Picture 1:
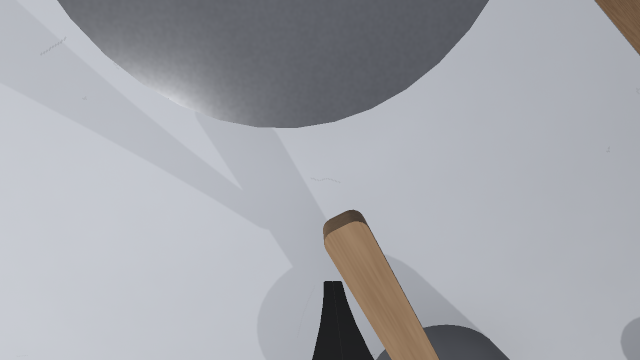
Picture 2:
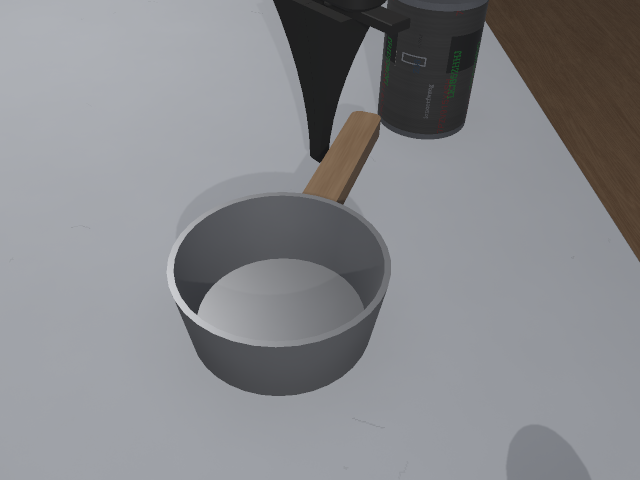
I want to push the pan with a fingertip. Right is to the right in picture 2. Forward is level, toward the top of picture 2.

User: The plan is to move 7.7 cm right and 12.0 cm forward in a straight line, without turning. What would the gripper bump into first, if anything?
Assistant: The pan
